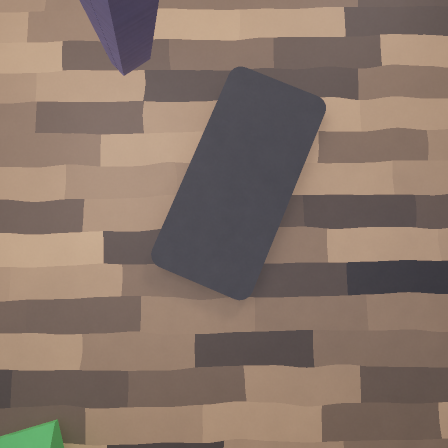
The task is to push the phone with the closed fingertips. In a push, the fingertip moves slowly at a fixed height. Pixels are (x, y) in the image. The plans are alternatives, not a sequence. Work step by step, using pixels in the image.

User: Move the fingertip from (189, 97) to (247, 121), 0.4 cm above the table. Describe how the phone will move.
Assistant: Center of mass: (240, 181)
Looking along the push, its line passes 4.0 cm left of the center of mass.
Pushing on the left turns it clockwise.
Answer: It slides, and turns clockwise by about 20° (seen from above).

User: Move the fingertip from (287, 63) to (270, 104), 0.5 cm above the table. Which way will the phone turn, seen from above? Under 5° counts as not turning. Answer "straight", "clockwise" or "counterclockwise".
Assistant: Center of mass: (240, 181)
Looking along the push, its line passes 0.1 cm right of the center of mass.
That leaves almost no lever to turn it.
Answer: straight

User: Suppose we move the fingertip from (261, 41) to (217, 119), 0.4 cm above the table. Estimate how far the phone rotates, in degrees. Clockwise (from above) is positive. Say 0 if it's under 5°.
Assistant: Center of mass: (240, 181)
Looking along the push, its line passes 3.3 cm right of the center of mass.
Pushing on the right turns it counterclockwise.
Answer: -14

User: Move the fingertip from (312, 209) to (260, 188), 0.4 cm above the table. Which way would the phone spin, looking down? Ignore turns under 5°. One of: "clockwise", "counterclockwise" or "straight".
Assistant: Center of mass: (240, 181)
Looking along the push, its line passes 0.1 cm right of the center of mass.
That leaves almost no lever to turn it.
Answer: straight

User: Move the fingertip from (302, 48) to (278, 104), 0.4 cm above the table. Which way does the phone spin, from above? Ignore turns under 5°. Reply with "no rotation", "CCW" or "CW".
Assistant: Center of mass: (240, 181)
Looking along the push, its line passes 0.4 cm left of the center of mass.
That leaves almost no lever to turn it.
Answer: no rotation
